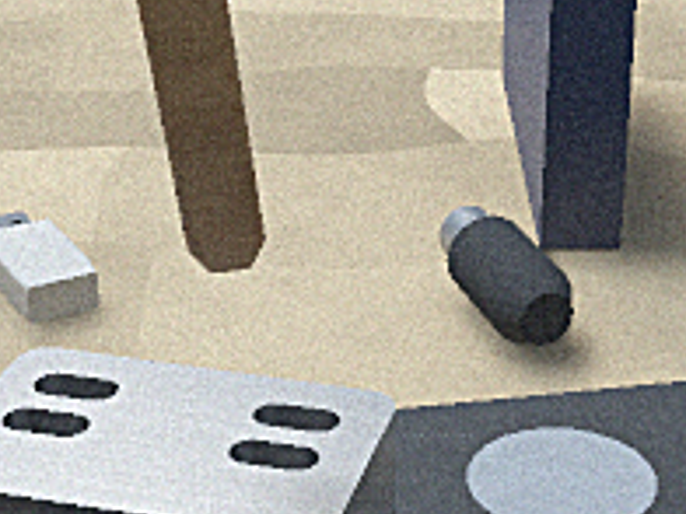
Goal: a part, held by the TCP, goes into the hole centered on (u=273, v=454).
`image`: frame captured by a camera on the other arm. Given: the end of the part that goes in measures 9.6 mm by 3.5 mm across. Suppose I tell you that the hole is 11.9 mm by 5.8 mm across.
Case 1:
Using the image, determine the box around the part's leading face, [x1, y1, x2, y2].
[207, 257, 253, 273]

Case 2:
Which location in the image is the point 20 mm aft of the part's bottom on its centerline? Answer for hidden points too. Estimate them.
[208, 144]

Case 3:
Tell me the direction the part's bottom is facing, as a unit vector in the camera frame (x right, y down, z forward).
[0.03, 0.74, 0.67]

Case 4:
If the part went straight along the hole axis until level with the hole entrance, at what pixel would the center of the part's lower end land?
[235, 444]

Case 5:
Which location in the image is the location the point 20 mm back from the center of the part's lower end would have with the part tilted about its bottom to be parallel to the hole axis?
[225, 114]

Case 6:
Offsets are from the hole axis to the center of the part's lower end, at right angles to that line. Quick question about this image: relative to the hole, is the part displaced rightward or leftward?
It's displaced leftward.

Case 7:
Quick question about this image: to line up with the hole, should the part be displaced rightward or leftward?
It should be displaced rightward.

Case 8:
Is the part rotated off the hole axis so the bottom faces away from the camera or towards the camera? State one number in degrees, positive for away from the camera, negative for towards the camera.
+19

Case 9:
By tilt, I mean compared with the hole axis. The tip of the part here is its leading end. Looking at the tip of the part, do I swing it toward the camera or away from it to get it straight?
Toward

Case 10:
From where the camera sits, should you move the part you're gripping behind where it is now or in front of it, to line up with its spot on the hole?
In front

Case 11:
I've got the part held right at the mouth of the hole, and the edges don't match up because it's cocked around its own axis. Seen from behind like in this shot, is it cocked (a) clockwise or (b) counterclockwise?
b

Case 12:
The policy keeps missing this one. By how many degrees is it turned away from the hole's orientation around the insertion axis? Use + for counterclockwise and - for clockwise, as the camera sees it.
21°
